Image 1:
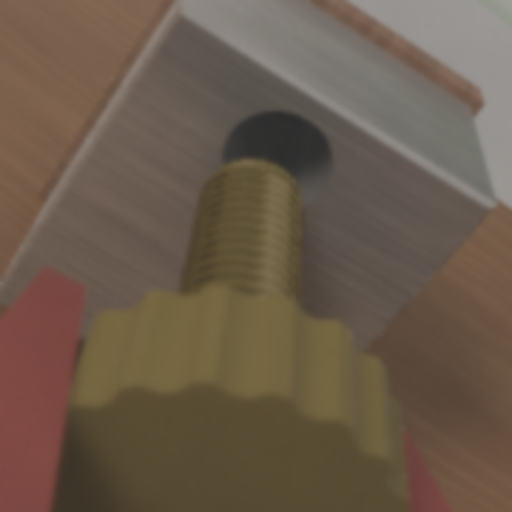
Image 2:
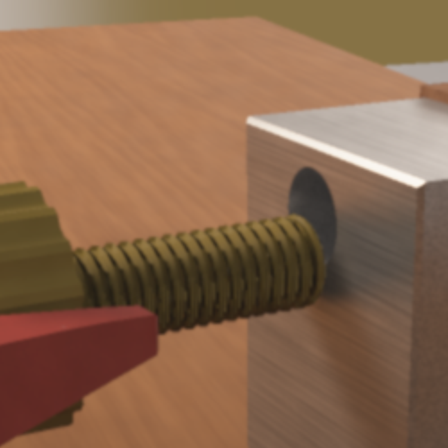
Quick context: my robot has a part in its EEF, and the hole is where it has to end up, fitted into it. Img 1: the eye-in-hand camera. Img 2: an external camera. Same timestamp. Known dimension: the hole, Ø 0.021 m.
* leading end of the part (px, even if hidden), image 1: [251, 202]
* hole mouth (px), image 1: [277, 161]
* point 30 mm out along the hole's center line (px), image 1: [263, 248]
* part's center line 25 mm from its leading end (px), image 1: [241, 280]
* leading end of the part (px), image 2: [302, 260]
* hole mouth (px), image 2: [311, 217]
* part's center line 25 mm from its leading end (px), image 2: [196, 279]
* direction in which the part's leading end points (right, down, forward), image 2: [0.89, -0.19, 0.42]
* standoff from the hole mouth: 2.3 mm
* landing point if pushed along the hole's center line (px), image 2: [311, 259]
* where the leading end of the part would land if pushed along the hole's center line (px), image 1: [252, 196]
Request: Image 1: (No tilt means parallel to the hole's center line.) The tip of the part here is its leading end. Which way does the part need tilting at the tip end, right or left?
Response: Right
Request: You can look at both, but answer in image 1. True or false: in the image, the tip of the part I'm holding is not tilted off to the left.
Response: False
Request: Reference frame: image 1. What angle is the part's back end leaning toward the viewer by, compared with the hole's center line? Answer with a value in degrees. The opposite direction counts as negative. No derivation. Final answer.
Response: -1
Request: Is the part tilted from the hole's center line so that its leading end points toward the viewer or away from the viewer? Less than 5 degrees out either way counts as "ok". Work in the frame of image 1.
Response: ok
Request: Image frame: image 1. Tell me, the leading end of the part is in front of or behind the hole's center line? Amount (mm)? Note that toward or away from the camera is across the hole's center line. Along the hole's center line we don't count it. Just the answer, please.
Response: 8.3 mm behind
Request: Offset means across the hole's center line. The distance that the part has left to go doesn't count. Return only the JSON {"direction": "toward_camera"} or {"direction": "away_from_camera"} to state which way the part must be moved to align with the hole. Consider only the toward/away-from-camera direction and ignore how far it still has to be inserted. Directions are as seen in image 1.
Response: {"direction": "toward_camera"}
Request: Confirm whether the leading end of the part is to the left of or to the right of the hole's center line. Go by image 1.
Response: left
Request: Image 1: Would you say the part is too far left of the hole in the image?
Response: Yes
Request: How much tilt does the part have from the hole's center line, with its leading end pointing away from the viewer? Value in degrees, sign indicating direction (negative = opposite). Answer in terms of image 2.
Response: 2
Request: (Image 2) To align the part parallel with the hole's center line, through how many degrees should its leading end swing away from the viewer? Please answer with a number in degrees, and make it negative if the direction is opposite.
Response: -2
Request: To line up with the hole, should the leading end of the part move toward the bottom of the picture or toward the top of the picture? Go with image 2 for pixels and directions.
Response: up
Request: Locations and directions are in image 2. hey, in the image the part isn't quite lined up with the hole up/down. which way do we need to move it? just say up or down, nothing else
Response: up
